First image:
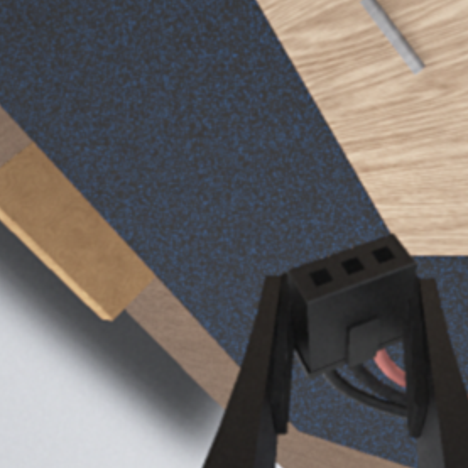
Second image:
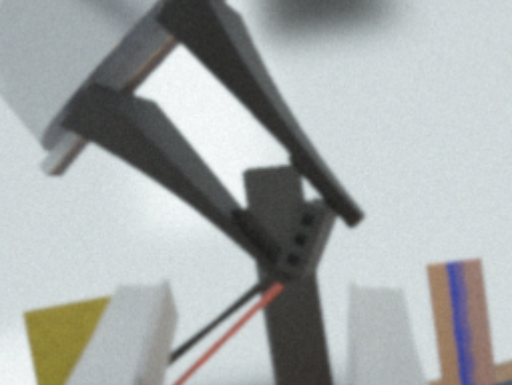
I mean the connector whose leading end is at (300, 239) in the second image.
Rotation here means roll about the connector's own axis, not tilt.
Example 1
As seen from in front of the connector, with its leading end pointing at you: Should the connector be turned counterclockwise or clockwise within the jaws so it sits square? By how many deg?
clockwise, 27 degrees
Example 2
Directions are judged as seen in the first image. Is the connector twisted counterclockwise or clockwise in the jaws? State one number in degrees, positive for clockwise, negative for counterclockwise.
-27
